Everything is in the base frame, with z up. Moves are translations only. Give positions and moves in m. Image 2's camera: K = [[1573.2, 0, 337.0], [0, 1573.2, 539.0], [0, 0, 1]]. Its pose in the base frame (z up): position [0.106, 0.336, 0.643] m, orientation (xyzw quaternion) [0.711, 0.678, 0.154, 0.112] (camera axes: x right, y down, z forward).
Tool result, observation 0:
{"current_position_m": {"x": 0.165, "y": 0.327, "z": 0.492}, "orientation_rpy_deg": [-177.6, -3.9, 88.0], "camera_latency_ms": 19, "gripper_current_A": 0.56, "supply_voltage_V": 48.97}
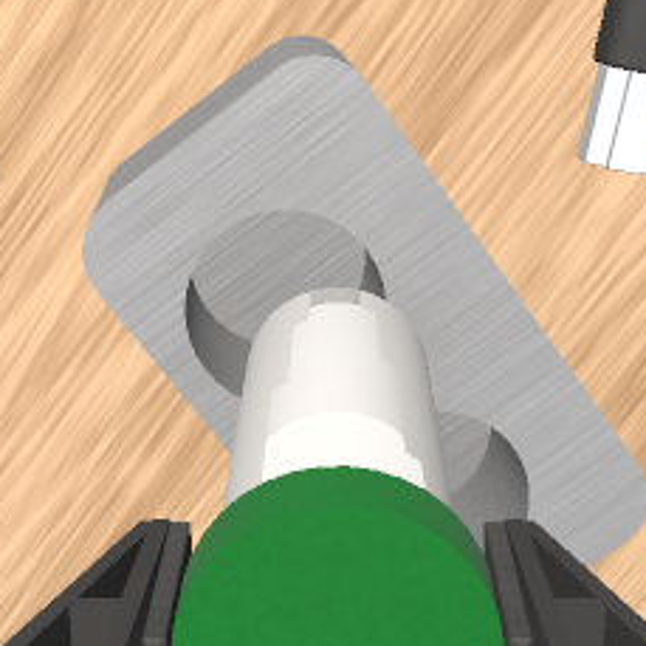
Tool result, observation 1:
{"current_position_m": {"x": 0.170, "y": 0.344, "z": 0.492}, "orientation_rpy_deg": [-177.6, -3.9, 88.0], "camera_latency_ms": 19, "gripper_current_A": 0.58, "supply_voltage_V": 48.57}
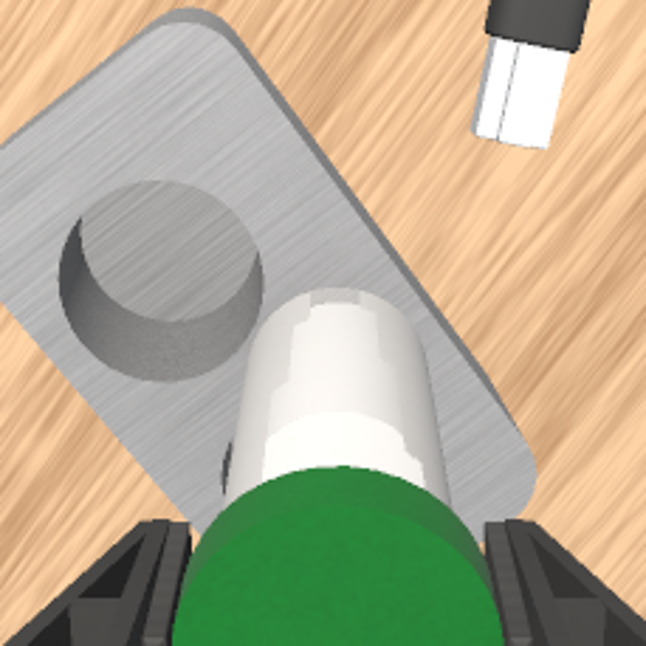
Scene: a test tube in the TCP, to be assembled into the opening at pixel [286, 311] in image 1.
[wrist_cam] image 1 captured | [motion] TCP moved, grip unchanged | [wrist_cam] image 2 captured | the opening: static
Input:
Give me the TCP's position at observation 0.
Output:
{"x": 0.165, "y": 0.327, "z": 0.492}
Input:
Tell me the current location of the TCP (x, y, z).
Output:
{"x": 0.170, "y": 0.344, "z": 0.492}
